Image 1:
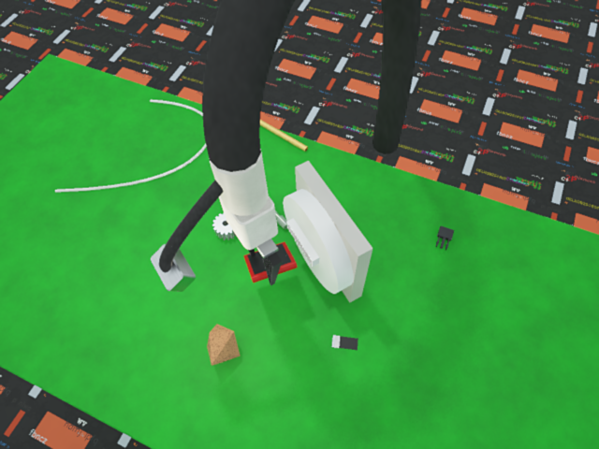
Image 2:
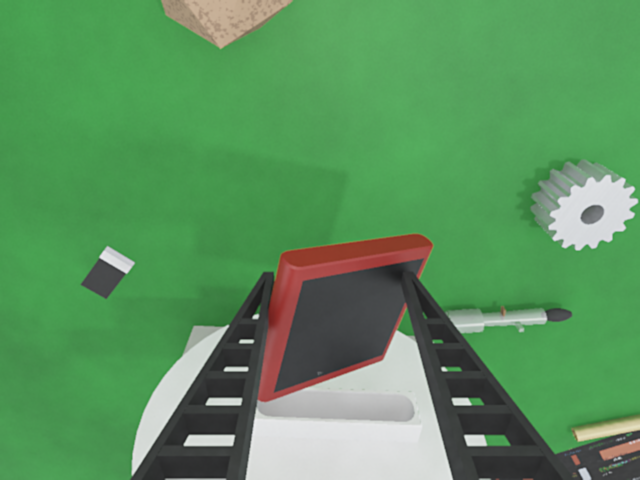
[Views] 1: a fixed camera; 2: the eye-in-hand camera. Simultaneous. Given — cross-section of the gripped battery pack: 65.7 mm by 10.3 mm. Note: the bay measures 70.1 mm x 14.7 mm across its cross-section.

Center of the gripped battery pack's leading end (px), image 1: (290, 254)
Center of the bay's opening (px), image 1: (299, 243)
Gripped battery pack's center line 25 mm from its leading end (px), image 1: (274, 259)
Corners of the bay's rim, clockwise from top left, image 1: (287, 223), (311, 260), (311, 265), (287, 228)
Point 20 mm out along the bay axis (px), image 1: (287, 250)
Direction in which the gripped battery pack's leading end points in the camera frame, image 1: [0.94, -0.32, 0.14]
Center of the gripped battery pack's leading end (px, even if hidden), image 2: (323, 371)
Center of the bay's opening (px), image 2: (336, 404)
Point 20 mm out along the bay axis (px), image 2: (340, 373)
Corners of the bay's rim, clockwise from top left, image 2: (259, 387), (410, 394), (417, 422), (255, 416)
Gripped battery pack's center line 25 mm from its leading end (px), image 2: (338, 328)
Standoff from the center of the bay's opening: 17.7 mm
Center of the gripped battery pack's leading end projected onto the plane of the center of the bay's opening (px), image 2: (320, 398)
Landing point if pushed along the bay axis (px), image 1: (301, 248)
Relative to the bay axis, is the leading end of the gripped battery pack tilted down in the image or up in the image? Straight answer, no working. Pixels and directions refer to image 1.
Down
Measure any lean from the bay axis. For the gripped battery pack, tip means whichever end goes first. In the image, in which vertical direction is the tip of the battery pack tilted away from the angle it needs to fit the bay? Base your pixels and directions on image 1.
Down
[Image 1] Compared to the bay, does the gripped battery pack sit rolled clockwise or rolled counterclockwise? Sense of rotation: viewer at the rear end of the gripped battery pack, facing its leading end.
Counterclockwise
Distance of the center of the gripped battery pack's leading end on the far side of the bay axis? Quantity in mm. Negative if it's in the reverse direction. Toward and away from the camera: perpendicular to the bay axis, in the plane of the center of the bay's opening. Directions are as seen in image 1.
-0.2
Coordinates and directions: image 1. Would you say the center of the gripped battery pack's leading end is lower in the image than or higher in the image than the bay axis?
Lower
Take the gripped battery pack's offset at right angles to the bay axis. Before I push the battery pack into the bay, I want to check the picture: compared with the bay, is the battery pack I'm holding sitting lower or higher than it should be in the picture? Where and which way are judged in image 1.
lower
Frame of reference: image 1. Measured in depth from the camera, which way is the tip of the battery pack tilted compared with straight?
Toward the camera
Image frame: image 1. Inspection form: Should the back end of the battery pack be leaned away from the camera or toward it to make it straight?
The back end should be leaned 4° toward the camera.
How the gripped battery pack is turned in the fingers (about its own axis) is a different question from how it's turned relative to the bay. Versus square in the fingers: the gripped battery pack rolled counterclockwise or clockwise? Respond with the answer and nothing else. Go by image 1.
Counterclockwise
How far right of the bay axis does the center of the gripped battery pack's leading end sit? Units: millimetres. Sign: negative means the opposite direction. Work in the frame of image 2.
-7.0
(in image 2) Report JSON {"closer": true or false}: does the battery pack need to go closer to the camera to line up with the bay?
{"closer": true}
